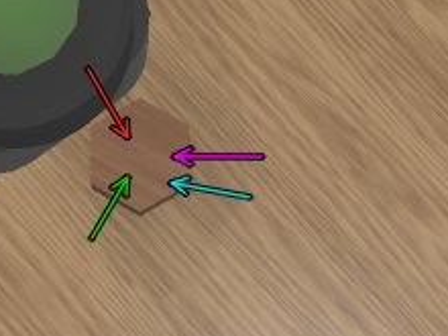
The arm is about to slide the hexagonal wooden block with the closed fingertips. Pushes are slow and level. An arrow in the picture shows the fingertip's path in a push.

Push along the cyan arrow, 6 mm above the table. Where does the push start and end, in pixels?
From [249, 197] to [171, 182]

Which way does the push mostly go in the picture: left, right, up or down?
left

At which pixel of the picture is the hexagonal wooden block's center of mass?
[140, 158]

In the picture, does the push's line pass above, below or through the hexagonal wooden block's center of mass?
Below it

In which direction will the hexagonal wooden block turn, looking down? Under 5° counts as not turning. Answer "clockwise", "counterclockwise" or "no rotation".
clockwise
